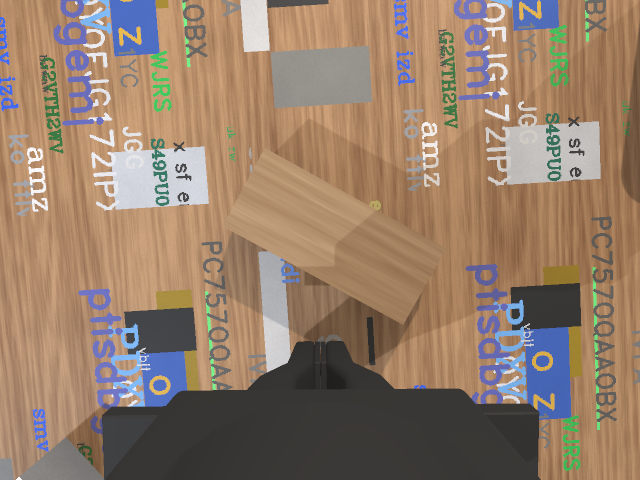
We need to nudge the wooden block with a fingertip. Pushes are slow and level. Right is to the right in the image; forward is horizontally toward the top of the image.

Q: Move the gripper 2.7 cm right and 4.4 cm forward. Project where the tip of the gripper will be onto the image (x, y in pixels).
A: (381, 265)

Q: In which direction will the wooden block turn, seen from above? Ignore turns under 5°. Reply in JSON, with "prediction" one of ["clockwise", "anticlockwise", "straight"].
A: {"prediction": "anticlockwise"}

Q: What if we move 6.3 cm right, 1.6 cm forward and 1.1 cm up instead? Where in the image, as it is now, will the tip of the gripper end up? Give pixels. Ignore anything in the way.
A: (470, 335)
